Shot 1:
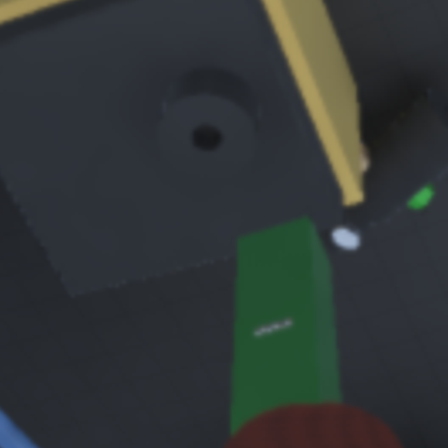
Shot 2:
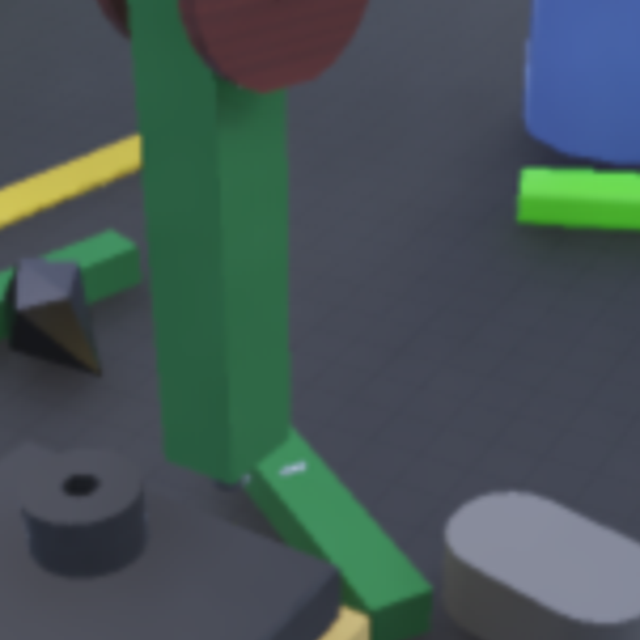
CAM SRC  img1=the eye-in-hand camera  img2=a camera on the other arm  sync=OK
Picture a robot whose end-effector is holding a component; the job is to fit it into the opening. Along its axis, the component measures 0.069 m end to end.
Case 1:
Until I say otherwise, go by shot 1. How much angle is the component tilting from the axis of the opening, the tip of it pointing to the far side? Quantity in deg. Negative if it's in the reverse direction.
2

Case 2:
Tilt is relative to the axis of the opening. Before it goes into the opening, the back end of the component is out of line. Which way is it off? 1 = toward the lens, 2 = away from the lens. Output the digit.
1

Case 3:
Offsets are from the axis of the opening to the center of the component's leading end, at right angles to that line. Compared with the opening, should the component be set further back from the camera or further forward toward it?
Further forward

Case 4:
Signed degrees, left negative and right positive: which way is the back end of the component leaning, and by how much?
+2°

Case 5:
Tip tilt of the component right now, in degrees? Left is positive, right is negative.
+2°

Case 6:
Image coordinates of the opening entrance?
(206, 137)

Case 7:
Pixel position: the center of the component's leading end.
(284, 233)

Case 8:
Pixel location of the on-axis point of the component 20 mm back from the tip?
(285, 313)

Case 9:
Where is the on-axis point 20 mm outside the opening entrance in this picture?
(193, 214)

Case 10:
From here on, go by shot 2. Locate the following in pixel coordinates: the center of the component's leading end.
(229, 482)

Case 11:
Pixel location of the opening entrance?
(80, 485)

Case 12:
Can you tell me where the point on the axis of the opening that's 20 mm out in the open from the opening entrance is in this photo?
(58, 344)

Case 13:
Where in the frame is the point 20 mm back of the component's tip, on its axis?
(222, 328)

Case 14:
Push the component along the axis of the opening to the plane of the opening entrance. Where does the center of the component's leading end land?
(231, 507)

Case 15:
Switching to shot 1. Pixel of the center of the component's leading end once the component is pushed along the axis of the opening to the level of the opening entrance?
(284, 219)

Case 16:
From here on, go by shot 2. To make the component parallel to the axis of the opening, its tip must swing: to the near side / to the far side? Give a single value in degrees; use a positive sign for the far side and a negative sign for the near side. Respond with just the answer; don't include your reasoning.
3

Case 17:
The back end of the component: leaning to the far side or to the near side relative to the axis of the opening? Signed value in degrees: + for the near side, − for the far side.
-3
